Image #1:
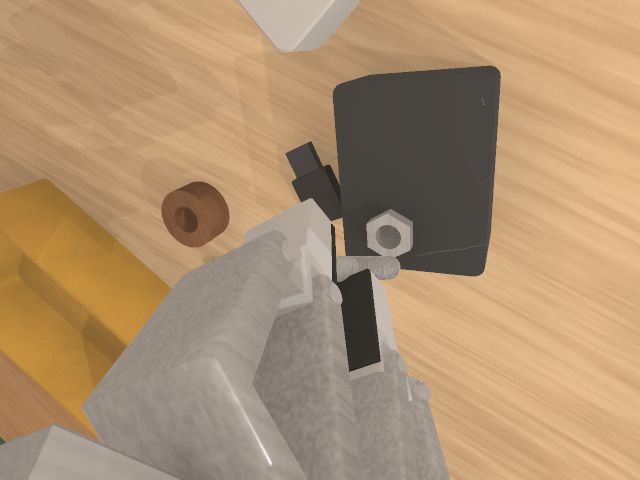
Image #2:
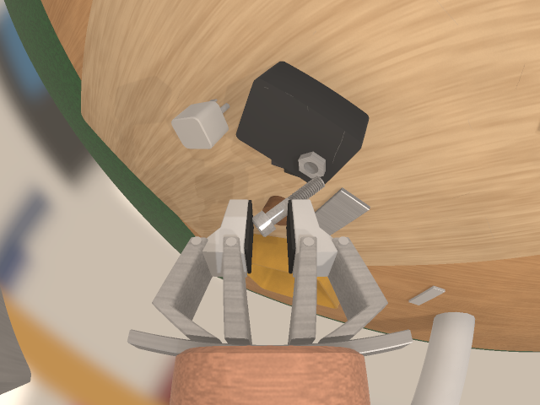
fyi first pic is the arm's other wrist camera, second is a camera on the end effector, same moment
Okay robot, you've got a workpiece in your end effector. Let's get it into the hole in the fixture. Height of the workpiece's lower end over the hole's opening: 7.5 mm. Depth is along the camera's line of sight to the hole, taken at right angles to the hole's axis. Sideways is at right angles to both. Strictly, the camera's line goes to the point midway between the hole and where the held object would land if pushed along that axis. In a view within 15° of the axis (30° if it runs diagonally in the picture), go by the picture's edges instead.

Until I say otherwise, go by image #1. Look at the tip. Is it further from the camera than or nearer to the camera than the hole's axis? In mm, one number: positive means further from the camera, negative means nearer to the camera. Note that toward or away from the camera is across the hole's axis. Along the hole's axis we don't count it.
5.4

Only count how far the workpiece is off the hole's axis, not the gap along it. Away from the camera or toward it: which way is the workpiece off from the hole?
away

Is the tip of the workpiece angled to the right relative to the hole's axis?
Yes

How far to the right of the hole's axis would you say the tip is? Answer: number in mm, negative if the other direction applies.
6.4

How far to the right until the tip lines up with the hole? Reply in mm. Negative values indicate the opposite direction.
-6.4

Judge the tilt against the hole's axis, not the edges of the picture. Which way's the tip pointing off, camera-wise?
Away from the camera.

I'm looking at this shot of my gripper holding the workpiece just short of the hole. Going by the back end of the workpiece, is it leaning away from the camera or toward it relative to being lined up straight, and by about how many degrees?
Toward the camera, 9°

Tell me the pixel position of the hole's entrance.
[388, 237]

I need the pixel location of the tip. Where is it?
[391, 267]

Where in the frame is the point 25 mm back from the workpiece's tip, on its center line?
[341, 268]

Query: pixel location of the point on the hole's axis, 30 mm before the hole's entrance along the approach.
[361, 277]

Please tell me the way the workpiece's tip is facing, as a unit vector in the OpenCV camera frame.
[0.72, 0.03, 0.70]

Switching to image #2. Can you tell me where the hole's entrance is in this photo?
[310, 167]

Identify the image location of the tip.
[320, 181]

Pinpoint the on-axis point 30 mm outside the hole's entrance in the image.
[291, 205]

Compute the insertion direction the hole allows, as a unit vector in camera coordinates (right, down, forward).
[0.43, -0.73, 0.52]

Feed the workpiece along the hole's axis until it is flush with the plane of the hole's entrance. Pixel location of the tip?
[324, 172]

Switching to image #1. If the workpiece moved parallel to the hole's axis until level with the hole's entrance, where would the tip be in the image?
[396, 258]
